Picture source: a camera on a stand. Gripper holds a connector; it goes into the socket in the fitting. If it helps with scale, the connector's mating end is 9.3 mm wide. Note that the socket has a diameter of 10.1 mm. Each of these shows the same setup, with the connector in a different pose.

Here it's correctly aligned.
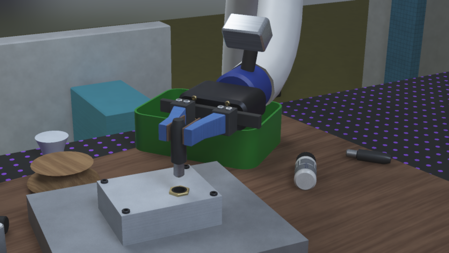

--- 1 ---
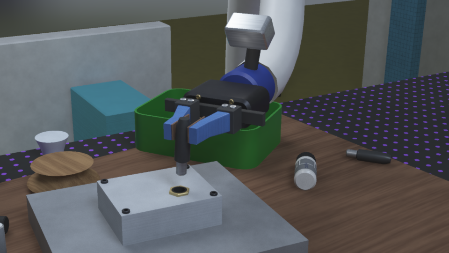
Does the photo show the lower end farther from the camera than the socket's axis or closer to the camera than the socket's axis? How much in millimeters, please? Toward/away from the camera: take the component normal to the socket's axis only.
farther, 6 mm
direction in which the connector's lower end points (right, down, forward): [-0.07, 0.93, 0.35]
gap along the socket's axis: 12 mm

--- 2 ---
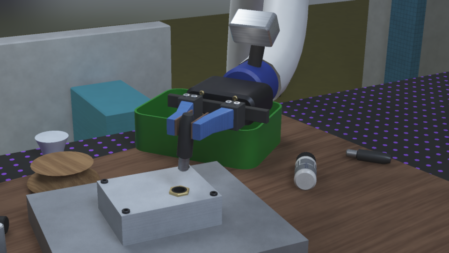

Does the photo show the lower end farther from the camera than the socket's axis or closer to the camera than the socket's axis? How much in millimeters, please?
farther, 3 mm

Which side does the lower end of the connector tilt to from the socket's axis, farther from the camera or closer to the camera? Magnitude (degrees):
farther, 1°
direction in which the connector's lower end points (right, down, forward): [-0.10, 0.93, 0.36]
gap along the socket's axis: 17 mm

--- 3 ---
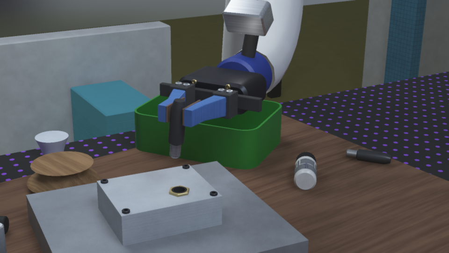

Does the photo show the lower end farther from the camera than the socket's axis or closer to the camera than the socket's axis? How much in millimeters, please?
farther, 2 mm

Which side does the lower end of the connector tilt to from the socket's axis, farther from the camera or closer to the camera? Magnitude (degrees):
farther, 3°
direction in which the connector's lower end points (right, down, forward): [-0.10, 0.91, 0.39]
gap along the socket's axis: 30 mm

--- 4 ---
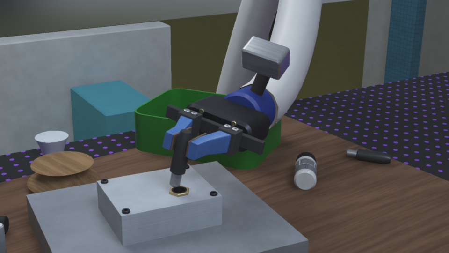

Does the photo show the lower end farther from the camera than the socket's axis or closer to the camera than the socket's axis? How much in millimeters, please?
0 mm

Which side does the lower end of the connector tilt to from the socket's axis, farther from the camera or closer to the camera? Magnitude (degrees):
farther, 1°
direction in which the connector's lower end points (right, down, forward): [-0.21, 0.91, 0.35]
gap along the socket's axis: 4 mm

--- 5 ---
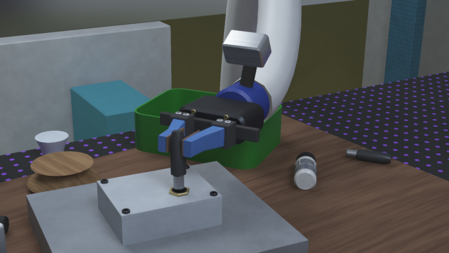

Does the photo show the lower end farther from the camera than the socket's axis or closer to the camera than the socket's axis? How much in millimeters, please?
0 mm

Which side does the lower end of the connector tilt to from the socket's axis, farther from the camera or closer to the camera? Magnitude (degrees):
closer, 8°
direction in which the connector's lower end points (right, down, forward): [0.01, 0.98, 0.22]
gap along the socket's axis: 1 mm

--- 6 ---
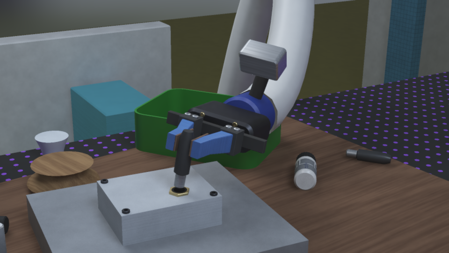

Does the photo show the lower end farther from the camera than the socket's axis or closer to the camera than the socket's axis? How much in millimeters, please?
0 mm

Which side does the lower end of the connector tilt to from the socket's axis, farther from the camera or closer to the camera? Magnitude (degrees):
closer, 3°
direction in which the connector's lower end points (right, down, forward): [-0.17, 0.94, 0.28]
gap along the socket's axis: 2 mm

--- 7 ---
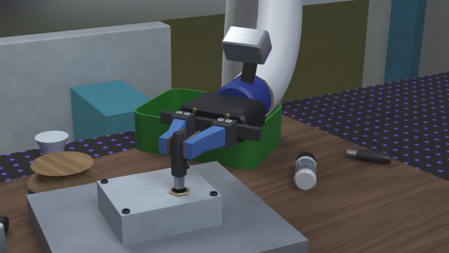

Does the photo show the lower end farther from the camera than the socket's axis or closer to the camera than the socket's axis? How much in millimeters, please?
0 mm

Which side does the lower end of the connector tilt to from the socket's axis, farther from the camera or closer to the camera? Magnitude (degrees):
0°
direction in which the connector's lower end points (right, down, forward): [-0.01, 0.94, 0.35]
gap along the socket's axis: 1 mm
